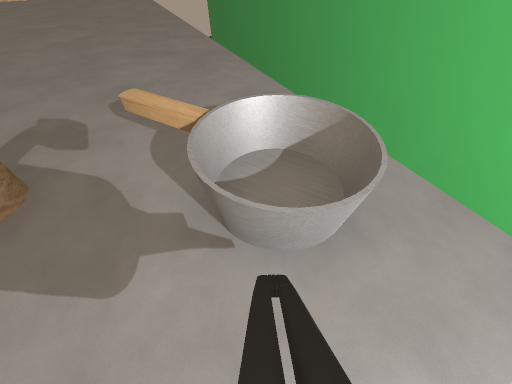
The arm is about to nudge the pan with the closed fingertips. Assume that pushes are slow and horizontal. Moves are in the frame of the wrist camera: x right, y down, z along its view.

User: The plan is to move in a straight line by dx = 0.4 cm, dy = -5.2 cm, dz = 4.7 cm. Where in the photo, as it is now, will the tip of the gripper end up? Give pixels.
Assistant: (272, 187)

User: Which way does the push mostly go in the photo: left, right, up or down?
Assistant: up

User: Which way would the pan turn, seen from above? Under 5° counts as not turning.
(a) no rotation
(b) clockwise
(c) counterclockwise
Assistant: a
